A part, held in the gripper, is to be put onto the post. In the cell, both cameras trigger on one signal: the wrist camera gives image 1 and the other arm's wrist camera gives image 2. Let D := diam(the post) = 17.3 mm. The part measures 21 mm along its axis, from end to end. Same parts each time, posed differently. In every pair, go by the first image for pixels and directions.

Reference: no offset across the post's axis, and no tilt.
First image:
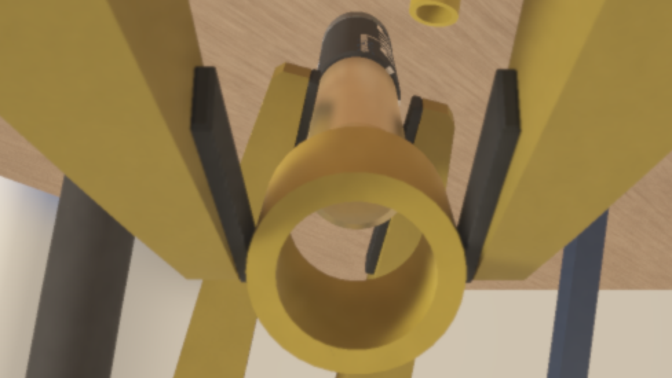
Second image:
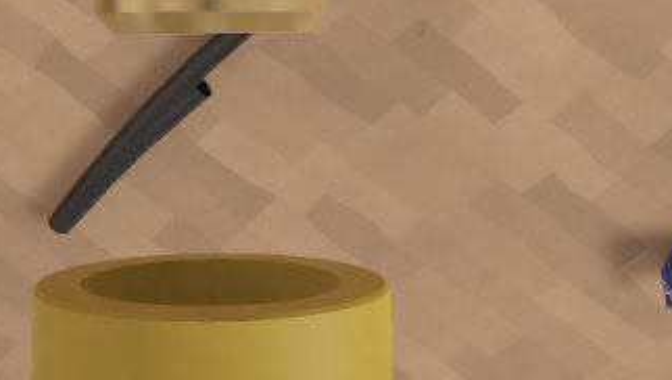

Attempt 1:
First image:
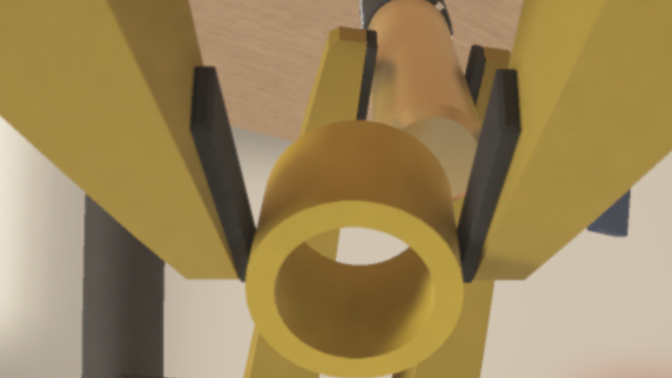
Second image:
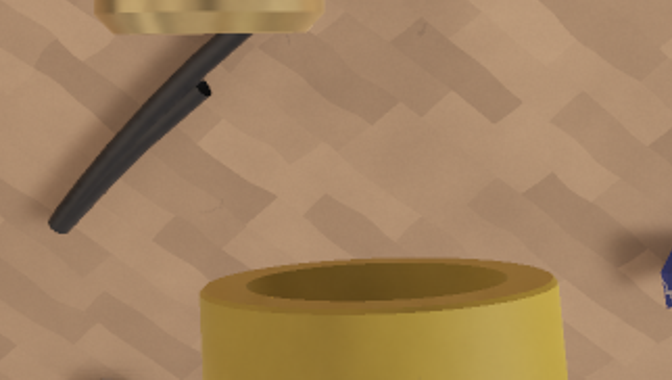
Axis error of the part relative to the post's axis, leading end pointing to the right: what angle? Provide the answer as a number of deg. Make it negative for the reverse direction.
+3

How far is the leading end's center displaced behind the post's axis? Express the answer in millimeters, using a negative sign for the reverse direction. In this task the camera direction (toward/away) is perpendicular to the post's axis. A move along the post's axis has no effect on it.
-3

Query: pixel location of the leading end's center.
[358, 207]

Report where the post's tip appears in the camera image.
[432, 161]

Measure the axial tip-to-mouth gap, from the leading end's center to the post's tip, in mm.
18
